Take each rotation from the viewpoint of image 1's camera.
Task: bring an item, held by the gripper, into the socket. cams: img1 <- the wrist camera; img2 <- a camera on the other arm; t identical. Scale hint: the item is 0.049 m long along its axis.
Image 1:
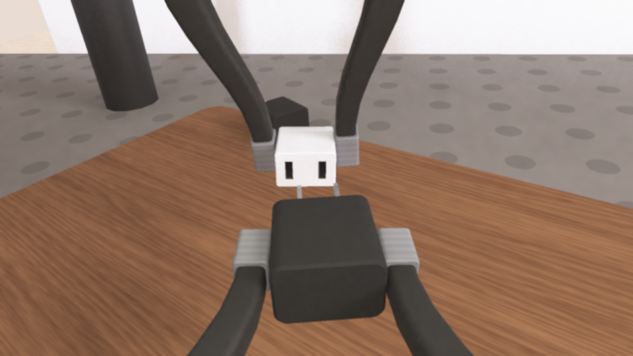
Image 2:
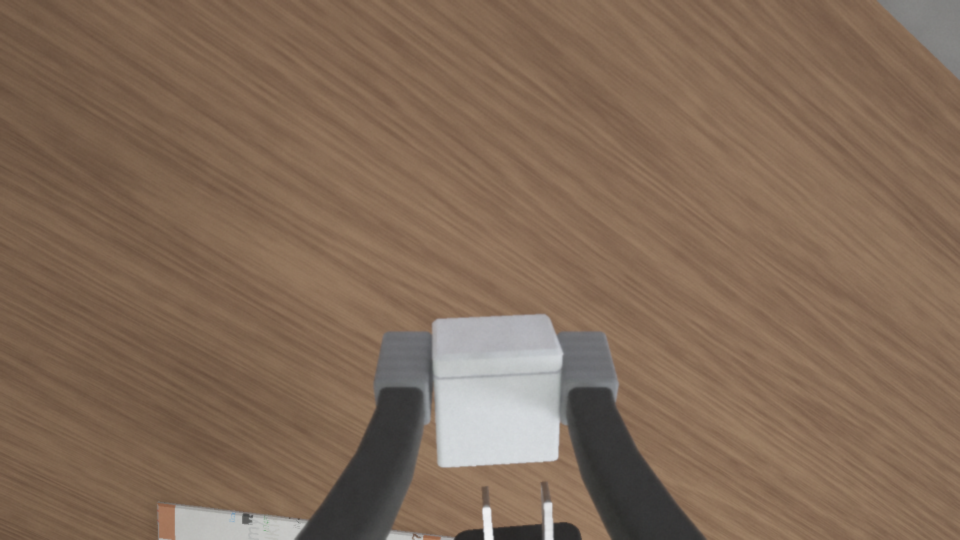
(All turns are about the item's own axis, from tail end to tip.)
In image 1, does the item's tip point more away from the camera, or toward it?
Away
